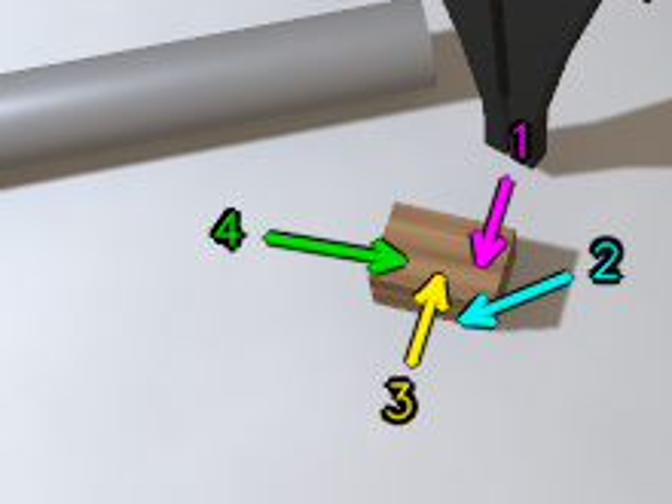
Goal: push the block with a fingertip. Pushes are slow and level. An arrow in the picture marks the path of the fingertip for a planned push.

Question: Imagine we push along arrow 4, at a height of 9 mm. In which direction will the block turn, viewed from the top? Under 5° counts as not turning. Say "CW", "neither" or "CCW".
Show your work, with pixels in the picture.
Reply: The push goes from [269, 237] to [400, 260].
In the picture, it goes mostly right.
The center of mass is at [444, 266].
The push's line passes through the center of mass.
Pushing right, through the center of mass, slides it with almost no turn.
Answer: neither
